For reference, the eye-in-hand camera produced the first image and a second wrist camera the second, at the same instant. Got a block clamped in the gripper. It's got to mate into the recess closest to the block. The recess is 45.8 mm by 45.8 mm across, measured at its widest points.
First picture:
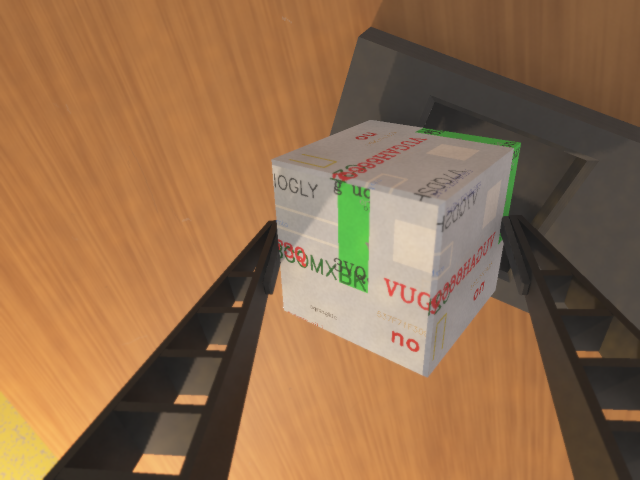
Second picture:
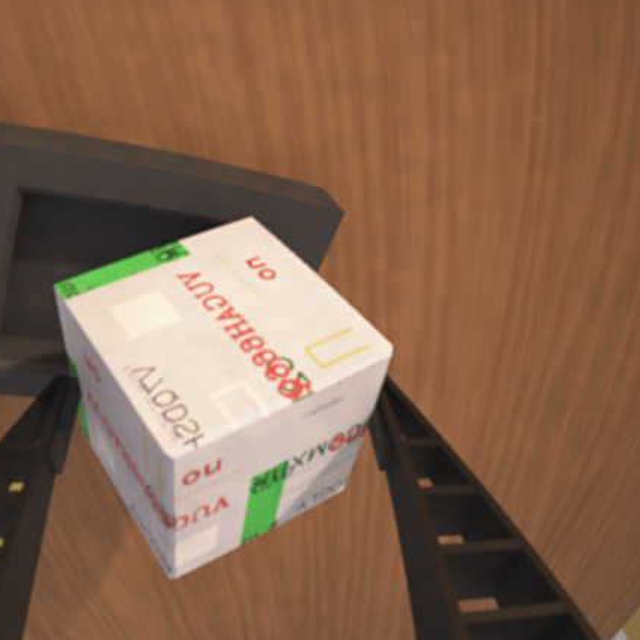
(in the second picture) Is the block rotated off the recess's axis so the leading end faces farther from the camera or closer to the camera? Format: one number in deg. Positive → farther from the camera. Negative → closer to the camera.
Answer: -9
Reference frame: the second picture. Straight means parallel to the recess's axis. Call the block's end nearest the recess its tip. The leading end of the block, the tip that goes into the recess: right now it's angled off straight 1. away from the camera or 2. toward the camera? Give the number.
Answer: 2
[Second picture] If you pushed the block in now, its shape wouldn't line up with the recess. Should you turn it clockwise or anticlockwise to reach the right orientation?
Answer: Turn it clockwise.
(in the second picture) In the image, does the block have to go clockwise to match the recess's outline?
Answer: Yes.
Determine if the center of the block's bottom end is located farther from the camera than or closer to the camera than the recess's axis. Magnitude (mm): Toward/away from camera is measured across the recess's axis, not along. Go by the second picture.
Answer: 3.7 mm farther
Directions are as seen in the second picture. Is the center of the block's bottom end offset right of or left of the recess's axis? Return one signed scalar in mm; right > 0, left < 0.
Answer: 10.6
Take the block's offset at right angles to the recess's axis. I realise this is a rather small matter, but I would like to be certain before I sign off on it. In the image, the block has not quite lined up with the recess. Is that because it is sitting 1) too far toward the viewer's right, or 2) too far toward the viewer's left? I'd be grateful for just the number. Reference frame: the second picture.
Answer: 1
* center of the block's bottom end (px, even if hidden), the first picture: [433, 202]
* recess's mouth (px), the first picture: [473, 197]
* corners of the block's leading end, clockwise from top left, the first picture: [374, 122], [517, 144], [493, 285], [371, 245]
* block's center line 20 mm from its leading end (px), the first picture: [400, 227]
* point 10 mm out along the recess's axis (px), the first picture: [470, 213]
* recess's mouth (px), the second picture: [105, 298]
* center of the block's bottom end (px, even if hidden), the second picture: [159, 326]
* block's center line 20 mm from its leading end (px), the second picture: [206, 385]
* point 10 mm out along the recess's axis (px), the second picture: [109, 323]
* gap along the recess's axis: 10.5 mm
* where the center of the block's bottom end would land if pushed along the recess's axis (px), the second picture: [152, 300]
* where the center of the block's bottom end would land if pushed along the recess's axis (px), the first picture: [438, 186]
